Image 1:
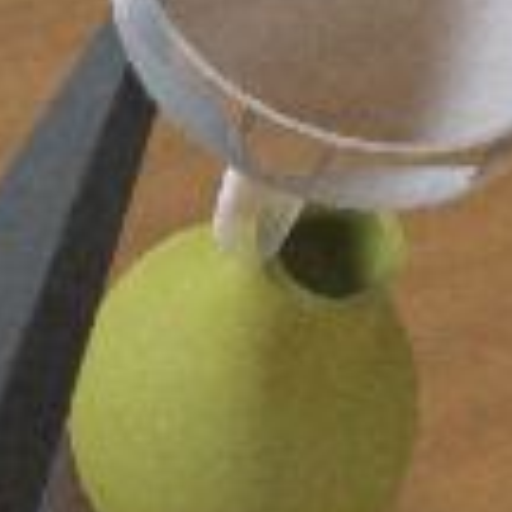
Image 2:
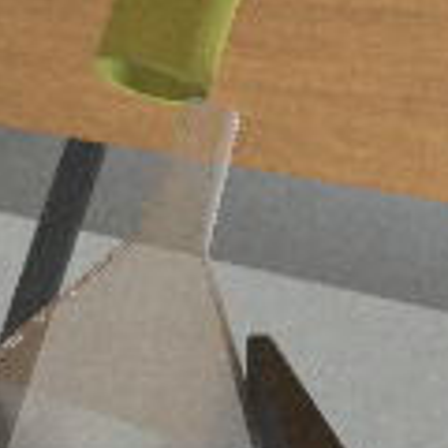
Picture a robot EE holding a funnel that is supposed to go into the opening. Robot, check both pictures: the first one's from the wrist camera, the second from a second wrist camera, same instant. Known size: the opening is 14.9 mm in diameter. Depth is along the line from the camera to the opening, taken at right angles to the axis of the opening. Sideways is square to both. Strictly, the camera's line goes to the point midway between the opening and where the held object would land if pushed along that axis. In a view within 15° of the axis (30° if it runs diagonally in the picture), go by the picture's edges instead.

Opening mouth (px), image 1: (331, 241)
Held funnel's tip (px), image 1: (247, 230)
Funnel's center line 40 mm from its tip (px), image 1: (321, 53)
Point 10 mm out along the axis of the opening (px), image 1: (350, 204)
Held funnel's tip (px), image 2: (212, 108)
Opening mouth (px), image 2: (149, 82)
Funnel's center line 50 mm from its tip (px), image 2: (121, 411)
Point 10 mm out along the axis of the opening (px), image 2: (131, 137)
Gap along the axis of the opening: 1.2 mm
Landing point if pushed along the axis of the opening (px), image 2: (215, 101)
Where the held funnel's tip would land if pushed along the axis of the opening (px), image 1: (246, 234)

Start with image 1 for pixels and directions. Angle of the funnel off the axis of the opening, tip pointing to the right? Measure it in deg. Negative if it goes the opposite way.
1

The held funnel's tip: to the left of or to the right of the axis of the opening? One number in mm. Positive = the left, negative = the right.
10.1

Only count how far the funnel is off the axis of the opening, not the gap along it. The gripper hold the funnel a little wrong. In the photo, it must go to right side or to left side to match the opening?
Right side

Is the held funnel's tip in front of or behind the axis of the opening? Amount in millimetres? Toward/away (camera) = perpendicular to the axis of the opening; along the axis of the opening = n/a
In front, 4.7 mm

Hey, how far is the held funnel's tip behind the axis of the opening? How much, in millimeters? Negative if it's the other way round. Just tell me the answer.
-4.7
